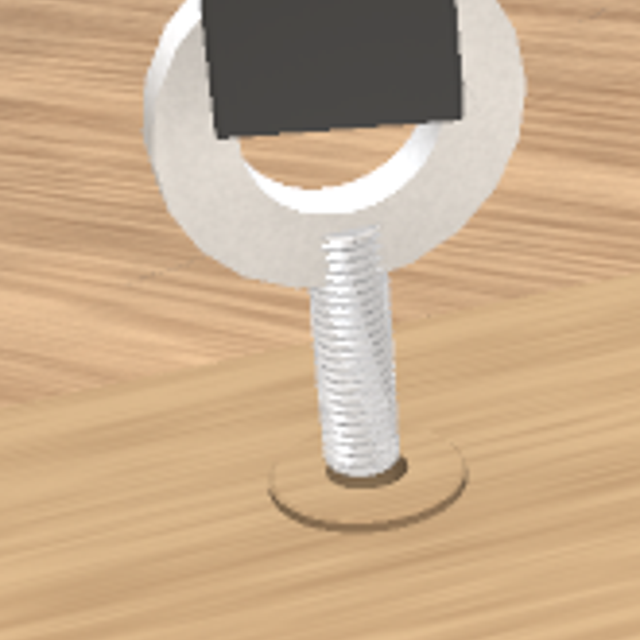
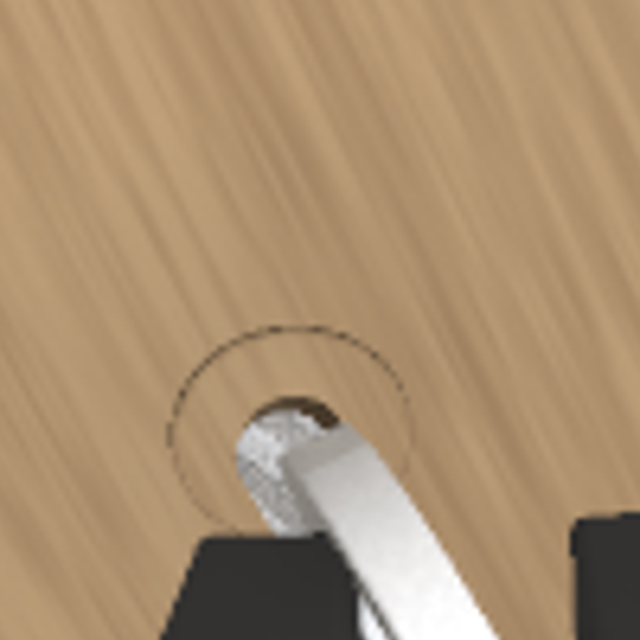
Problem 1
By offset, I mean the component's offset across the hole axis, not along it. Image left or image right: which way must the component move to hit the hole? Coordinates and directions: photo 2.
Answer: Image right
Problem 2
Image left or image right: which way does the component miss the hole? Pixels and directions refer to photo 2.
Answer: Image left
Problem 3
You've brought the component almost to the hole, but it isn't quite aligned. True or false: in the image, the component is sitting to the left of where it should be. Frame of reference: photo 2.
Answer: True
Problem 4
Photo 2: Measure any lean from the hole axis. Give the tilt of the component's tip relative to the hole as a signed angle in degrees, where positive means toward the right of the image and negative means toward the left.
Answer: -9°
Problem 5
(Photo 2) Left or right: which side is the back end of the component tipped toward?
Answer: Right
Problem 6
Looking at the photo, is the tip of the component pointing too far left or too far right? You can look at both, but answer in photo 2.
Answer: It's pointing too far left.
